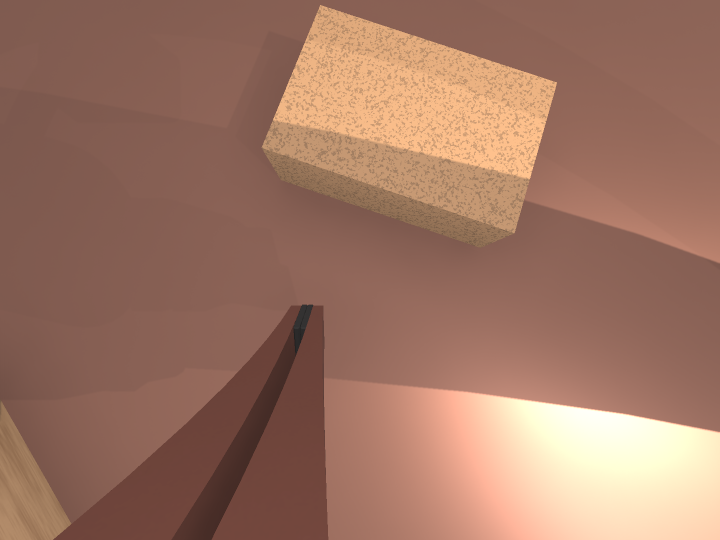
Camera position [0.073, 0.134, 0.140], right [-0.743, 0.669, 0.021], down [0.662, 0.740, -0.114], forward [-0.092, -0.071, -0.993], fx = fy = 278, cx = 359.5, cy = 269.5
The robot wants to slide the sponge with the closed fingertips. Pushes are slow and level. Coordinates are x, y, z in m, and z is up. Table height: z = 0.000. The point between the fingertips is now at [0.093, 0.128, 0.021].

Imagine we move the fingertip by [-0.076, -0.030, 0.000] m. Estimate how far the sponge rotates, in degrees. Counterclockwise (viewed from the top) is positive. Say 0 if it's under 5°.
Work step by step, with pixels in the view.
The push goes from [308, 322] to [393, 159].
In the view, it goes mostly up.
The center of mass is at [406, 135]. Projected to the push's height, it's at [408, 128].
The push's line passes through the center of mass.
Pushing up, through the center of mass, slides it with almost no turn.
Answer: 0
